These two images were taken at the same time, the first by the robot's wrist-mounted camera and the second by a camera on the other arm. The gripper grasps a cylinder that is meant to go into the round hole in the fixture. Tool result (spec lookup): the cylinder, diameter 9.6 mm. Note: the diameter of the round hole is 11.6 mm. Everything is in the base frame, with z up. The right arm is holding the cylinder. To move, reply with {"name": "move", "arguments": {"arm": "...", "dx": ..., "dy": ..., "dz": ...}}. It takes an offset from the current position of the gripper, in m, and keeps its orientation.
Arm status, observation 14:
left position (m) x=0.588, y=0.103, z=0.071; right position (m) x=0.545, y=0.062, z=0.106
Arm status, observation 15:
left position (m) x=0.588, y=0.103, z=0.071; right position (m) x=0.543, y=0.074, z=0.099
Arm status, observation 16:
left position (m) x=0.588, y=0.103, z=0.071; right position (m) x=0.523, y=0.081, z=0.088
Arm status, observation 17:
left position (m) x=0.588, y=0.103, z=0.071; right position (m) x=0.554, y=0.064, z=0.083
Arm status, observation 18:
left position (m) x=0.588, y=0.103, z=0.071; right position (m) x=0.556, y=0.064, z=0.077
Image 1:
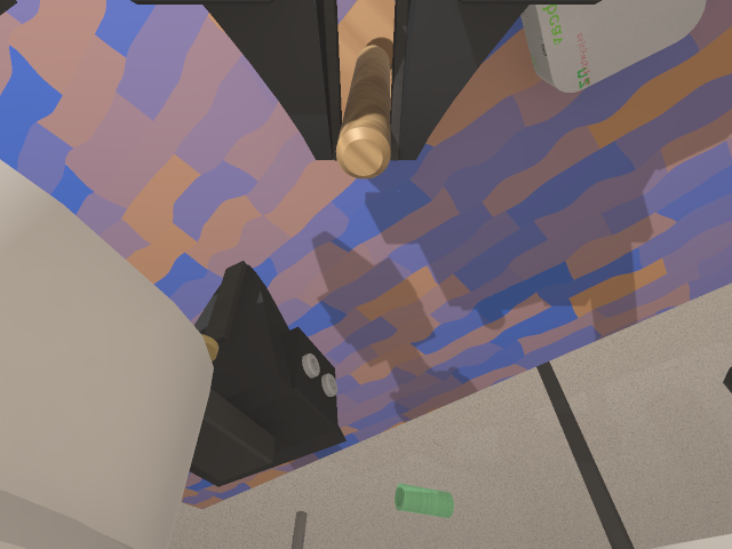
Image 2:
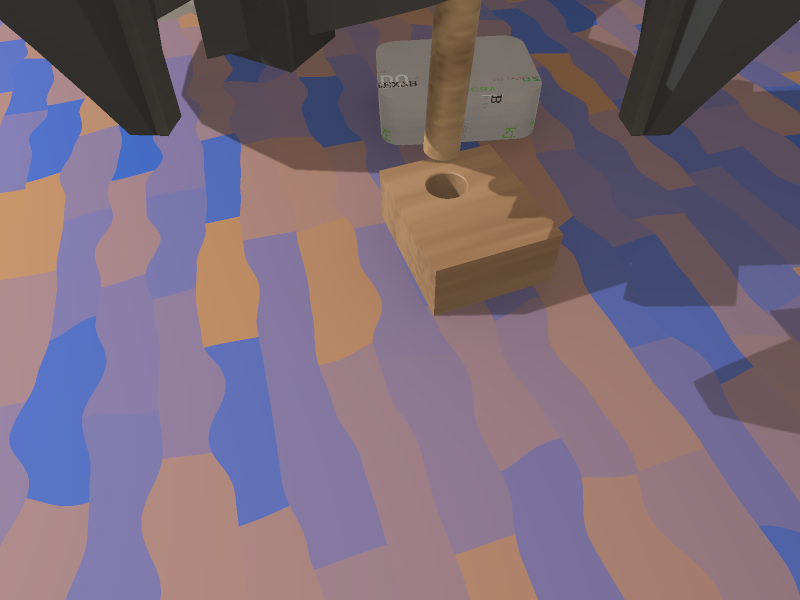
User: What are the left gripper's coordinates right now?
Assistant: x=0.588, y=0.103, z=0.071
